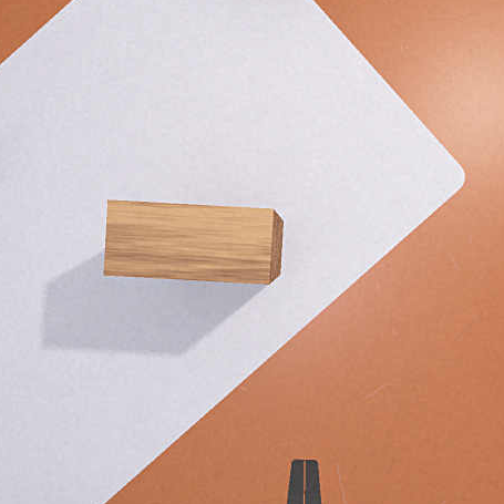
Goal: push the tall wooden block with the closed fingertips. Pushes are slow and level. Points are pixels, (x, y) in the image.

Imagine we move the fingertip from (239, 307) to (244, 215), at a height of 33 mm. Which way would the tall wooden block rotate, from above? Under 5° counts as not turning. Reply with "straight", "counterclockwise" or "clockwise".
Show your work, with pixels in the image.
In the image, it goes mostly up.
The center of mass is at (208, 243). Projected to the push's height, it's at (213, 243).
The push's line passes right of the center of mass.
Pushing up, right of the center of mass, turns it counterclockwise.
Answer: counterclockwise
